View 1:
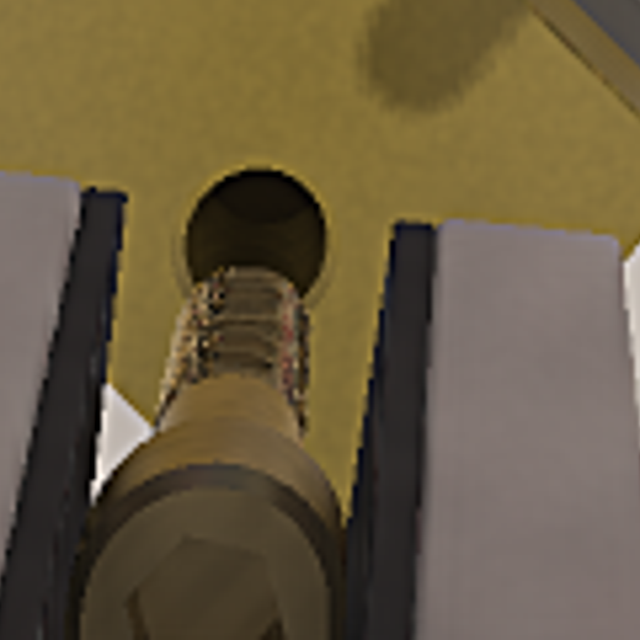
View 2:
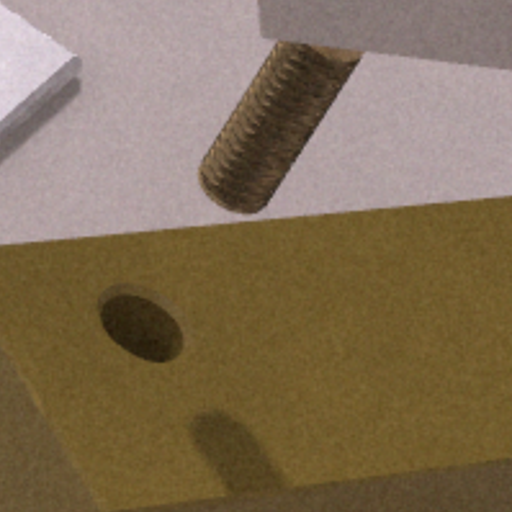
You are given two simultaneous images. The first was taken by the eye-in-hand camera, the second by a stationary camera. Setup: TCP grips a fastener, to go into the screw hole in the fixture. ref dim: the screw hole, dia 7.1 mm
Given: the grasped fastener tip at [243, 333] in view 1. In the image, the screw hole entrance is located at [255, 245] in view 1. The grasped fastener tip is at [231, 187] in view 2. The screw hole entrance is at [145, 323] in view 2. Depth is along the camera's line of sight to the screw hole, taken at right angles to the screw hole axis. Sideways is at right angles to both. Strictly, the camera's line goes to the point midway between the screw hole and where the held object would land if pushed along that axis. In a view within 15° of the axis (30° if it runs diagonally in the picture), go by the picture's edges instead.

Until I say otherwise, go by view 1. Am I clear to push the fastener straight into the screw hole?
Yes. It's lined up and straight, so slide it straight in.
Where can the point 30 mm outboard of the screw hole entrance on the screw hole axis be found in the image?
[229, 436]
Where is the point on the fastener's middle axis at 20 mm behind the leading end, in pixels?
[223, 481]
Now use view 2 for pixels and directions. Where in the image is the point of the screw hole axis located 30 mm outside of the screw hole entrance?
[318, 51]
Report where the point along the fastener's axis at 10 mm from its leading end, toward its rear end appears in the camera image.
[289, 95]
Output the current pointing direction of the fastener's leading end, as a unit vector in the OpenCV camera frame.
[-0.35, 0.66, 0.67]
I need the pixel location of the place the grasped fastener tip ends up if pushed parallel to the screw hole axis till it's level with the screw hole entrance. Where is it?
[145, 322]
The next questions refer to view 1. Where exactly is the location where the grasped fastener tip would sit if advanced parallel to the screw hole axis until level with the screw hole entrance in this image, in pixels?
[255, 246]
